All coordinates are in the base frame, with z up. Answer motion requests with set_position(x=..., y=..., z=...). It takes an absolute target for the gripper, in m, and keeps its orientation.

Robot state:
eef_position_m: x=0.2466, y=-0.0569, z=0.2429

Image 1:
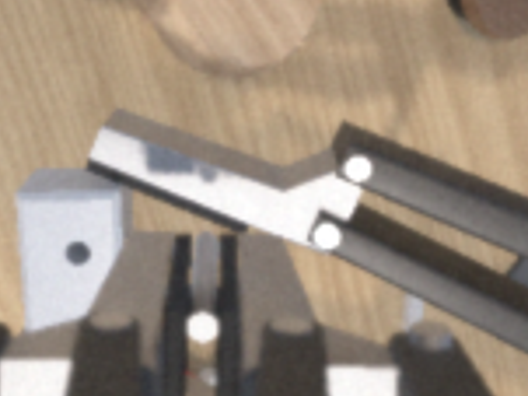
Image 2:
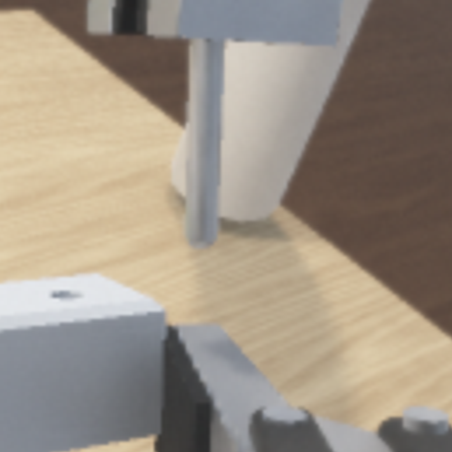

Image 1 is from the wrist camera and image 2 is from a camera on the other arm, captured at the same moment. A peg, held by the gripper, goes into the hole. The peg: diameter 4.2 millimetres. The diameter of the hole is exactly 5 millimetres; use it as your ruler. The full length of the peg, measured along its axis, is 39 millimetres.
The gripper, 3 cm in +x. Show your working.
Now at x=0.2466, y=-0.0569, z=0.2429
Move by x=0.0300, y=0.0000, z=0.0000
x: 0.2466 + 0.0300 = 0.2766
y: -0.0569 + 0.0000 = -0.0569
z: 0.2429 + 0.0000 = 0.2429
Answer: set_position(x=0.2766, y=-0.0569, z=0.2429)
